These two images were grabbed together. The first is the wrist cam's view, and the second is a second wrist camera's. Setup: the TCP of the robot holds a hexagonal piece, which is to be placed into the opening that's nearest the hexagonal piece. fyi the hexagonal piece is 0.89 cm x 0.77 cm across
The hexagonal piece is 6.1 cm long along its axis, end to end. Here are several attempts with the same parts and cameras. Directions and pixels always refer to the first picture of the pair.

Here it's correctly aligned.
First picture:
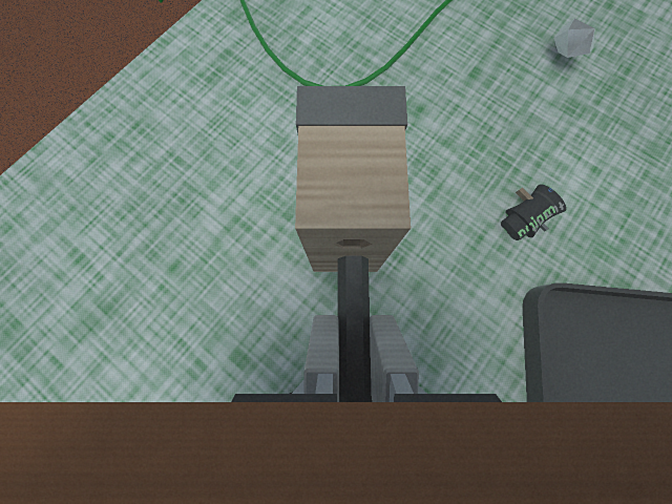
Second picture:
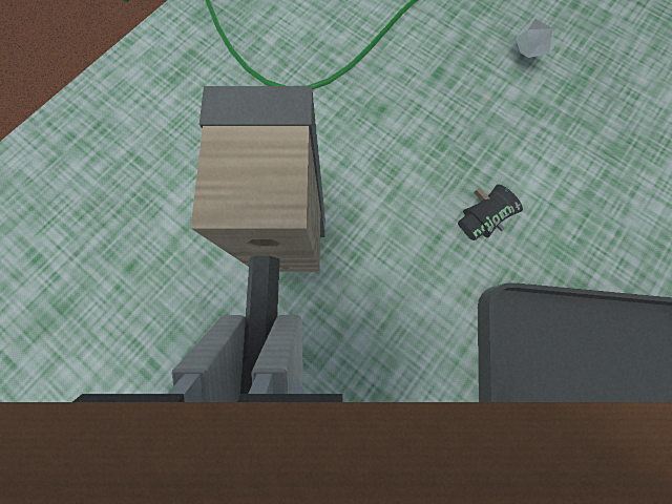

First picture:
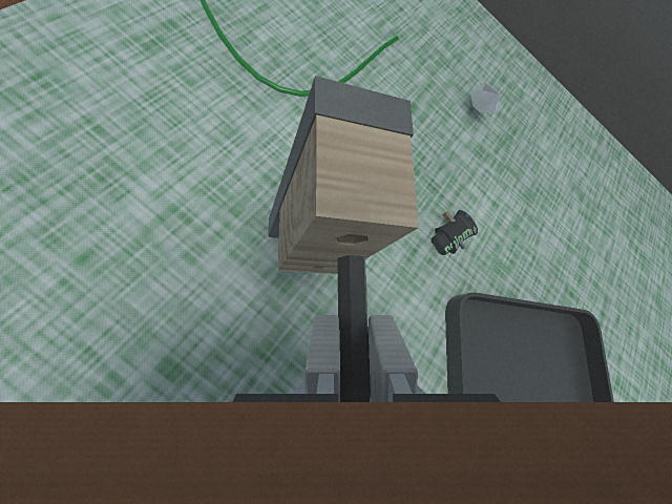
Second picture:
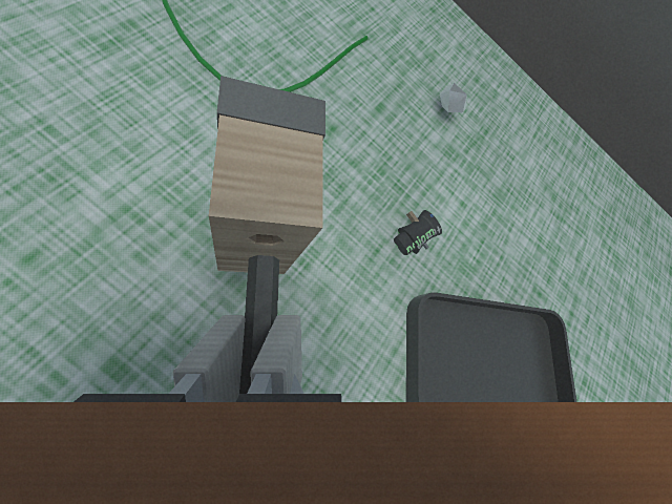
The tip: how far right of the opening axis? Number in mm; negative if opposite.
-0.1
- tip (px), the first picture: (351, 258)
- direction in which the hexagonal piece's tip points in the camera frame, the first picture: [-0.01, -0.96, 0.28]

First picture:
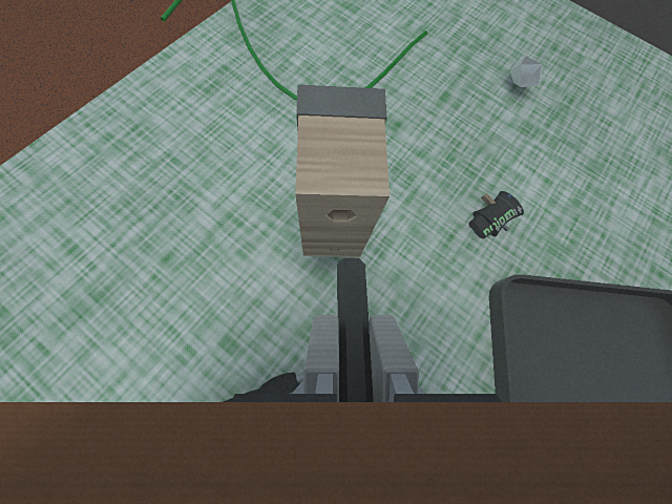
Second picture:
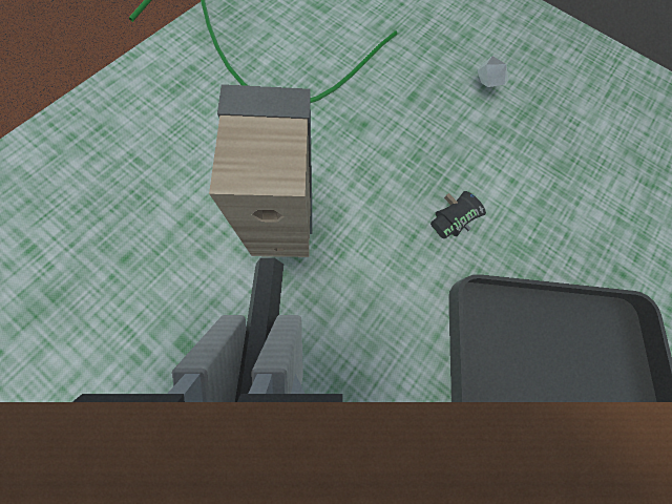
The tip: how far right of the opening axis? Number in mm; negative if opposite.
2.9
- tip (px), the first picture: (351, 264)
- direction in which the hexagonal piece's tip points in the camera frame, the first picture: [-0.01, -0.85, 0.52]

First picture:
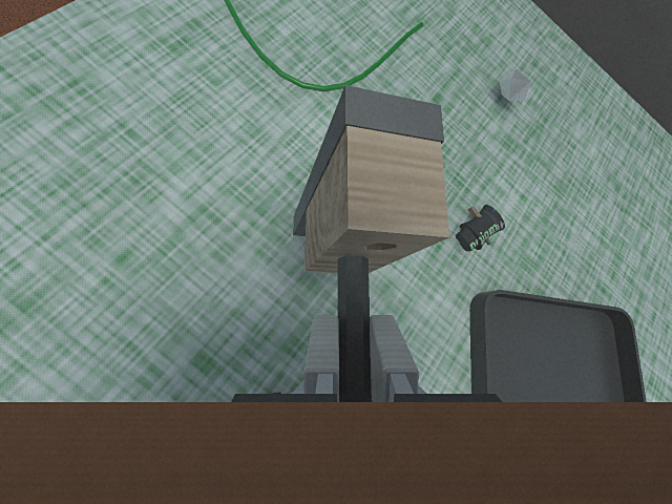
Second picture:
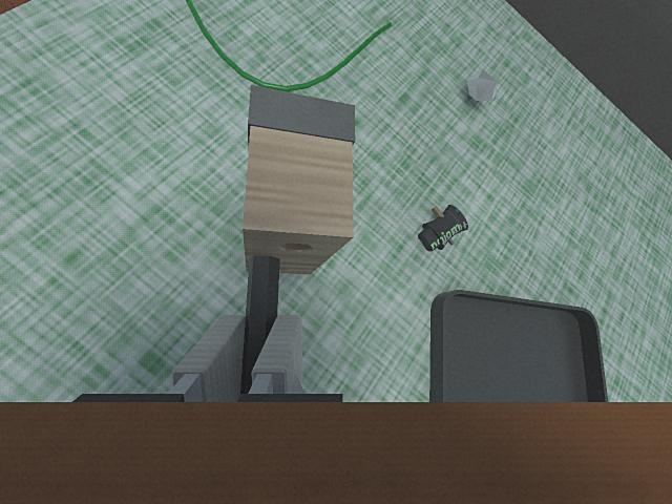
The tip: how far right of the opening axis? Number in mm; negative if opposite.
-8.1
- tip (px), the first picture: (353, 258)
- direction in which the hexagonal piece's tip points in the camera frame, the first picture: [0.00, -0.97, 0.23]

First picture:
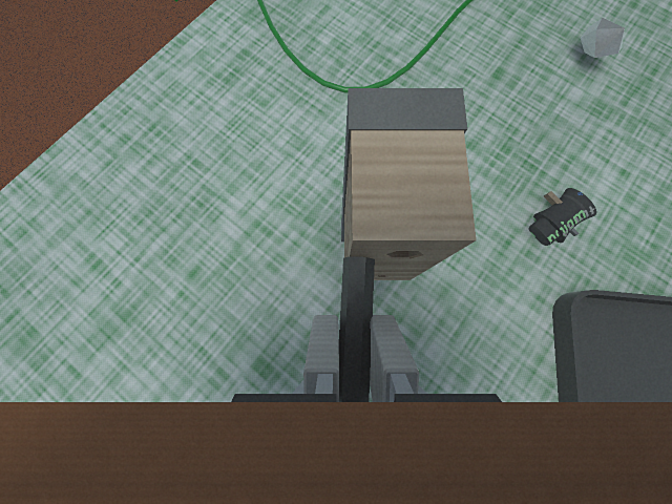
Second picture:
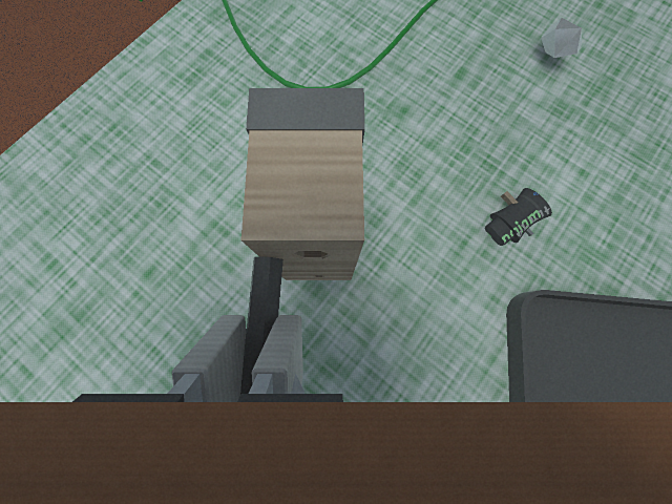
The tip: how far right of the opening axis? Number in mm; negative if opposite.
-12.4
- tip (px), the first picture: (358, 258)
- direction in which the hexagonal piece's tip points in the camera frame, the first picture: [0.06, -0.99, 0.15]
